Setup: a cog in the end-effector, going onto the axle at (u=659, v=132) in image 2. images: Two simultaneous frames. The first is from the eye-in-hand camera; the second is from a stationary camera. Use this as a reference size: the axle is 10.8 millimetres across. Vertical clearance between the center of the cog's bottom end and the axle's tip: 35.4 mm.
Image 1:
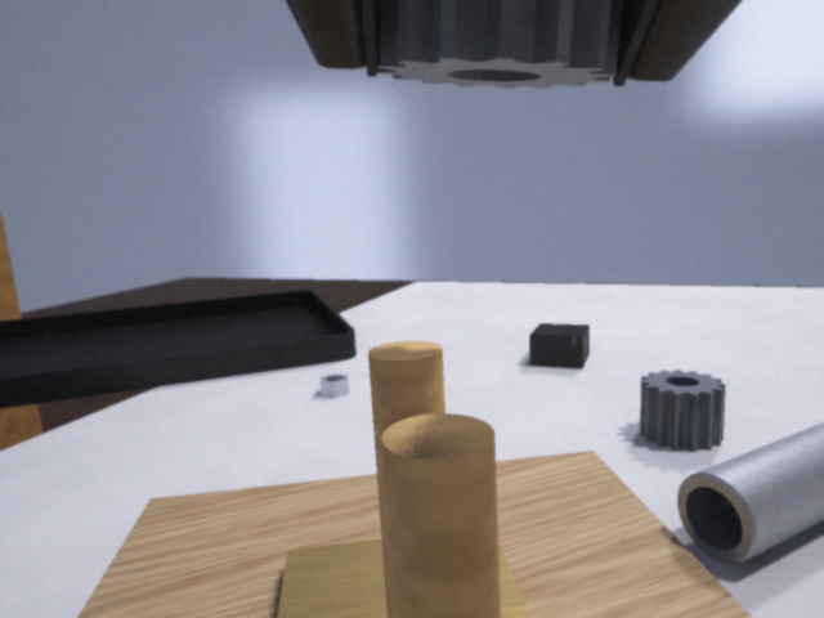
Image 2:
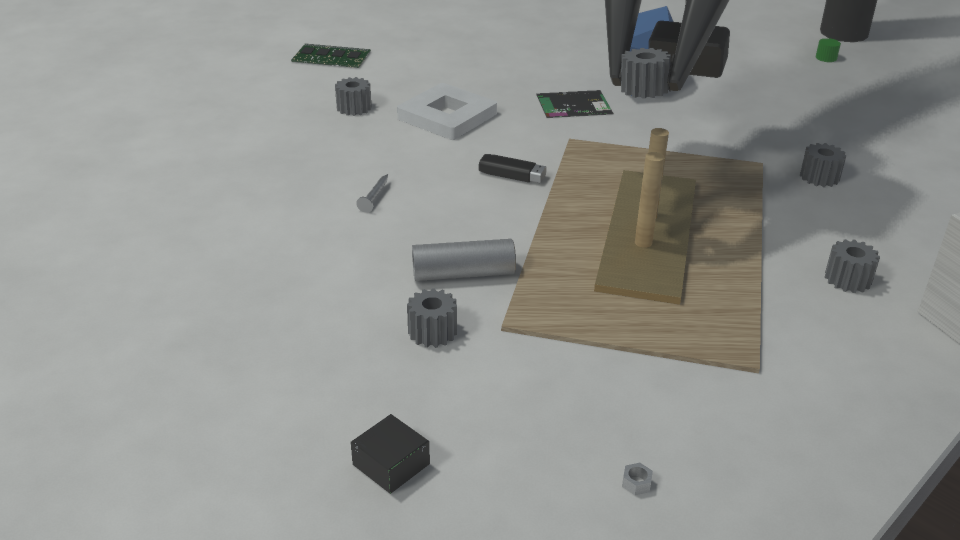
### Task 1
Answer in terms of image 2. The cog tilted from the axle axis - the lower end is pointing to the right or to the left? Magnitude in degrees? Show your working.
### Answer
Lower end at (644, 89)
20 mm back along its center line: (645, 56)
If it were straight, that would be at (648, 57)
The difference has a component of 2.9 px to the left
At about 1.79 px/mm, that's 2.9 / 1.79 = 1.6 mm
Its back end leans asin(1.6 / 20) = 5° that way, so its lower end points to the right
Answer: 5 degrees right

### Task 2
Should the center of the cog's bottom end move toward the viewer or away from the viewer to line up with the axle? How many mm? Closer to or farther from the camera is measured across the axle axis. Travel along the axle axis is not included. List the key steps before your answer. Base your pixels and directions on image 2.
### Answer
Image 2: lower end at (644, 89), axle at (659, 132)
Image 1: lower end at (493, 75), axle at (438, 434)
Let g be the gap along the axis, d the offset away from image 2's camera, and s the offset to the right in image 2
s ≈ -12.0 mm
In image 2 it looks 22.9 mm out along the axis: 0.89 g + 0.46 d + 0.01 s = 22.9
In image 1 it looks 40.6 mm out along the axis: 0.92 g - 0.39 d - 0.07 s = 40.6
Solving: g = 35.4 mm, d = -18.4 mm
Answer: 18.4 mm away

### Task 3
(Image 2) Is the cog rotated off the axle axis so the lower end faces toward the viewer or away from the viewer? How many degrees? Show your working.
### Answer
Lower end at (644, 89)
20 mm back along its center line: (645, 56)
If it were straight, that would be at (648, 57)
The difference has a component of 0.9 px away from the viewer
At about 0.71 px/mm, that's 0.9 / 0.71 = 1.3 mm
Its back end leans asin(1.3 / 20) = 4° that way, so its lower end points toward the viewer
Answer: 4 degrees toward
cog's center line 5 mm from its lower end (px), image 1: (496, 29)
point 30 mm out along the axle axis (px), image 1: (421, 106)
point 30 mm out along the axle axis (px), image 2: (666, 86)
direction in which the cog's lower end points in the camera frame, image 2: [0.05, 0.85, 0.52]
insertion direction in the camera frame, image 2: [-0.01, 0.81, 0.58]
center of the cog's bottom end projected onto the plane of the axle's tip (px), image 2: (638, 144)
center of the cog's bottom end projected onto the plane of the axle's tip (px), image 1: (501, 367)

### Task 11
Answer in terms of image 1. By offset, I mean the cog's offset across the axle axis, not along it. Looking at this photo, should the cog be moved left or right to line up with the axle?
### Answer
It should be moved left.

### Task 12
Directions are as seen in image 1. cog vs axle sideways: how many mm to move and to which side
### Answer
7.2 mm, left

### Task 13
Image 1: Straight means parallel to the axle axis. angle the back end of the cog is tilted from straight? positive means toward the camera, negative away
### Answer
+2°

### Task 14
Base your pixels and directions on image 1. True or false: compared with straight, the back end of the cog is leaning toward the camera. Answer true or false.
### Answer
true
